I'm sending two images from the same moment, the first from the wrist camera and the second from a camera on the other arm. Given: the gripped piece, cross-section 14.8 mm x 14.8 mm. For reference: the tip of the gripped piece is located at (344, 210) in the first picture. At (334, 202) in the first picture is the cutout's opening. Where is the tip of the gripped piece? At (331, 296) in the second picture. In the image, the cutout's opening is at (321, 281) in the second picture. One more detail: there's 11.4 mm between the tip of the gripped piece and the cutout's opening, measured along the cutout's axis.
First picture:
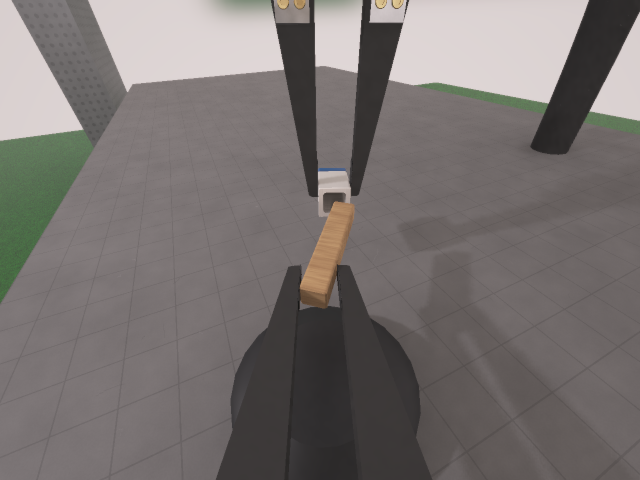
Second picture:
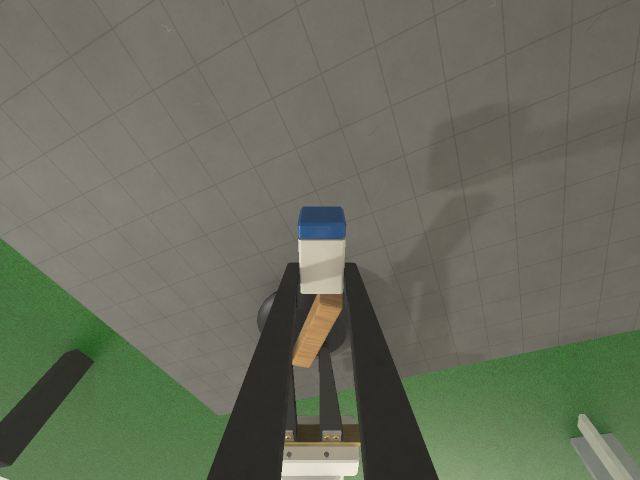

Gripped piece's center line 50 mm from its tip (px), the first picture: (326, 261)
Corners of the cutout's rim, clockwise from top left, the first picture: (323, 192), (346, 192), (345, 212), (323, 213)
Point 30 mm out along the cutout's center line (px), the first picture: (337, 223)
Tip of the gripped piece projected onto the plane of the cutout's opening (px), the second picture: (332, 281)
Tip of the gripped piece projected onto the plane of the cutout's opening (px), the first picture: (342, 203)
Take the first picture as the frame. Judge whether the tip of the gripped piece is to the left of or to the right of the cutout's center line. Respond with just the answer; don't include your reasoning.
Right
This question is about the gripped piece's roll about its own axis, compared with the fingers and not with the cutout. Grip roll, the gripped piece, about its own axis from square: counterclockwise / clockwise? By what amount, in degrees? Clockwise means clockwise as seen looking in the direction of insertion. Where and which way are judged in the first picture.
Counterclockwise, 1.5 deg
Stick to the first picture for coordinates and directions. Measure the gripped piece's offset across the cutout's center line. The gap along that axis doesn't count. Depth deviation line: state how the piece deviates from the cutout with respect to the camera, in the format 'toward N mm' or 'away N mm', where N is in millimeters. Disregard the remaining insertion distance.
away 1.4 mm
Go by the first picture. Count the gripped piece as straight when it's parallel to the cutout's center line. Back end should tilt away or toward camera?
toward
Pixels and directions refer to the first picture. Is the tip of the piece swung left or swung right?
It's swung right.
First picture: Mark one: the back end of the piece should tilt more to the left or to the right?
right
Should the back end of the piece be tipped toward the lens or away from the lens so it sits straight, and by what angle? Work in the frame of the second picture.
Toward the lens, 9.7°
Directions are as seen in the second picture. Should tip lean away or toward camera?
away
